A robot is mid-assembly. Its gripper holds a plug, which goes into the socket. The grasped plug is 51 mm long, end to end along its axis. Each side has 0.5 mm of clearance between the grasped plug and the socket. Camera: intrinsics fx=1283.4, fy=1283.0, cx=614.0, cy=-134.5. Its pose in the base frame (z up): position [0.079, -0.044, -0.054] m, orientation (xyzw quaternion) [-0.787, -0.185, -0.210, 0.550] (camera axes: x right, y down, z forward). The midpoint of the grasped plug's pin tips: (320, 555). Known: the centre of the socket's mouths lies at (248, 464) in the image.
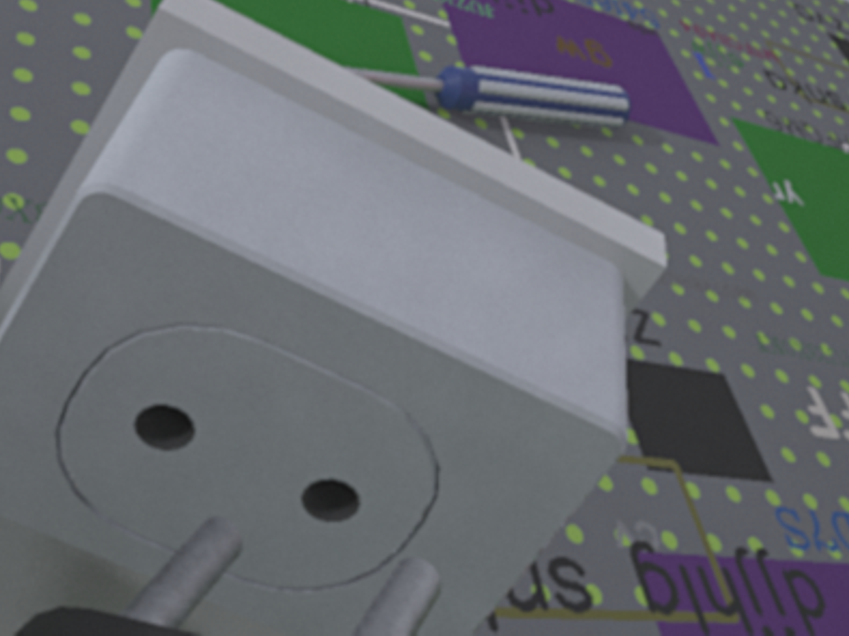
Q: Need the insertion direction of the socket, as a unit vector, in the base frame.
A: [-0.08, 1.00, 0.00]
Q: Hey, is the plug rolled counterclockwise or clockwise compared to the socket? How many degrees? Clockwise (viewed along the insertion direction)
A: 34 deg counterclockwise
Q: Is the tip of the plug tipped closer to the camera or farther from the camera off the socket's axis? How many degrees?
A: 7 deg farther
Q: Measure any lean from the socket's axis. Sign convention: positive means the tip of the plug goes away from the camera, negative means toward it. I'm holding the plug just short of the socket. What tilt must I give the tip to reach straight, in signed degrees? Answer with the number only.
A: -7
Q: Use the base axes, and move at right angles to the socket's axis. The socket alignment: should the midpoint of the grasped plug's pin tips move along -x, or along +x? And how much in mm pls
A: 5.1 mm -x
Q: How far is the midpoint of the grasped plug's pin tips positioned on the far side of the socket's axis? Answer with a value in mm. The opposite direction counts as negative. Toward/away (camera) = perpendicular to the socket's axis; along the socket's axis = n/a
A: -12.3
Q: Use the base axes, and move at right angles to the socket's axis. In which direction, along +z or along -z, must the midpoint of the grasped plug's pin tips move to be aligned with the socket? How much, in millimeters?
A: 14.1 mm -z
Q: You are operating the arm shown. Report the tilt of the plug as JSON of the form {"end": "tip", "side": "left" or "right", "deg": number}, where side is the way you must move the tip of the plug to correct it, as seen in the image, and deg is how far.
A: {"end": "tip", "side": "left", "deg": 20}
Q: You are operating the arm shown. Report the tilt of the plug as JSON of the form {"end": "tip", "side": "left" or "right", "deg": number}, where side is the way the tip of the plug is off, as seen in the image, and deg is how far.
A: {"end": "tip", "side": "right", "deg": 20}
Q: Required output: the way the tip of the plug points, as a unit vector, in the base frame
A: [0.27, 0.96, -0.02]
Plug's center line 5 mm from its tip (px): (290, 595)
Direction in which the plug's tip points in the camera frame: [0.28, -0.15, 0.95]
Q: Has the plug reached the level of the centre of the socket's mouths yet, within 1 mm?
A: No
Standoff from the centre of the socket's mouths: 18.7 mm
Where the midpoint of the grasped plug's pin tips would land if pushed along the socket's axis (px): (357, 394)
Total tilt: 21 deg
